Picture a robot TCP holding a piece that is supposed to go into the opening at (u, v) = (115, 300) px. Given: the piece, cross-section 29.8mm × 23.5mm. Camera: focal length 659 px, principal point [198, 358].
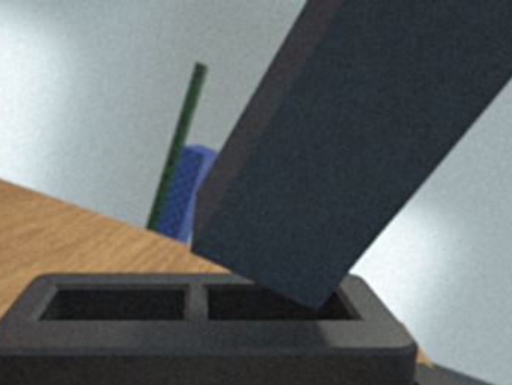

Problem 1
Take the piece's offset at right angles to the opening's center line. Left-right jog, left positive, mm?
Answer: 30.2 mm

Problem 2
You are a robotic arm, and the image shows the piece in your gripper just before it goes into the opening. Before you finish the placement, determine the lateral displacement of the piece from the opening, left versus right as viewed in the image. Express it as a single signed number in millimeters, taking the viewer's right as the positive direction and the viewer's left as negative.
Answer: +30.2 mm

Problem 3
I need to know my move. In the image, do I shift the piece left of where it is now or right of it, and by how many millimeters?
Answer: Left of it, 30.2 mm

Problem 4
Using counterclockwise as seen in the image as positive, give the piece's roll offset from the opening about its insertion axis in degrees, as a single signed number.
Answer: 2

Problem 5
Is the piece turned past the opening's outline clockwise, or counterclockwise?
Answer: counterclockwise

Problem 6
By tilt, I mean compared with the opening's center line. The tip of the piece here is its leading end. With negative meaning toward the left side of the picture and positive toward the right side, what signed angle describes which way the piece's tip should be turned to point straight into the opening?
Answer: +27°

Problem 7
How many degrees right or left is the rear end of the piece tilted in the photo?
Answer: 27° right.

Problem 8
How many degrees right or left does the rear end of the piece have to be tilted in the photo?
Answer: 27° left.

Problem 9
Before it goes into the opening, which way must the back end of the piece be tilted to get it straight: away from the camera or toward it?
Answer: The back end must be tilted 22° away from the camera.
